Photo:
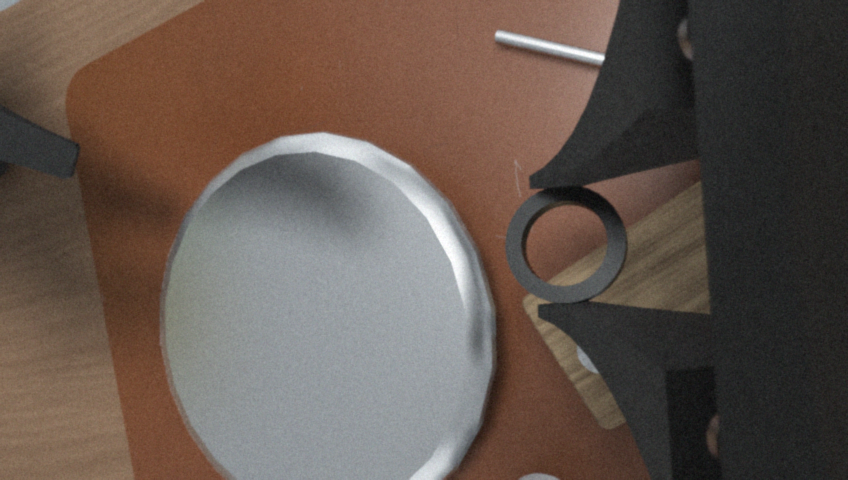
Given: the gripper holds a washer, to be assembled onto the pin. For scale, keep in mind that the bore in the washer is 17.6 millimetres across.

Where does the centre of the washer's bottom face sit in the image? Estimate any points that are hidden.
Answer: (567, 246)
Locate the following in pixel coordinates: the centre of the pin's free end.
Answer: (600, 350)
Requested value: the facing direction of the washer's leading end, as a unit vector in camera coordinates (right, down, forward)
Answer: [0.41, 0.16, 0.90]
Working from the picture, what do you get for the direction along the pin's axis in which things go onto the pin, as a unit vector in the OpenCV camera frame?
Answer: [0.40, 0.00, 0.92]
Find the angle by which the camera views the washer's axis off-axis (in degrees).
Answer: 14
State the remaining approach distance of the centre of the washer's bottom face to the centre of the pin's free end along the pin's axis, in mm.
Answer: Unclear from nearly end-on: roughly 11 to 27 mm. A look from the side would help.
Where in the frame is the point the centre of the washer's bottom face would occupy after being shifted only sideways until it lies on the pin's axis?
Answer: (591, 362)
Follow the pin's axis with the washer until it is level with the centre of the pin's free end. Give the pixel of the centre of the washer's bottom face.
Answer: (578, 245)
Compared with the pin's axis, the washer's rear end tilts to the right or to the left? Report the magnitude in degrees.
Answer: 1° left
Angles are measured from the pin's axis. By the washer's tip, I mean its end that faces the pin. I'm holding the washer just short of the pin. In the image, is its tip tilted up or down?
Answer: Down
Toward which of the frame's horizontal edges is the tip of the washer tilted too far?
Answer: Toward the bottom edge
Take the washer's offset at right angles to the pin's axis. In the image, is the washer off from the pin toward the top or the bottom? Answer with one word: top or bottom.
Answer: top
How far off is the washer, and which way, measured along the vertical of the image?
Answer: 24 mm toward the top
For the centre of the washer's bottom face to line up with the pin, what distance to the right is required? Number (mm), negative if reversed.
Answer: 5
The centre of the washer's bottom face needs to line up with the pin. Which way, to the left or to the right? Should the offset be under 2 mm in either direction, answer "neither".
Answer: right
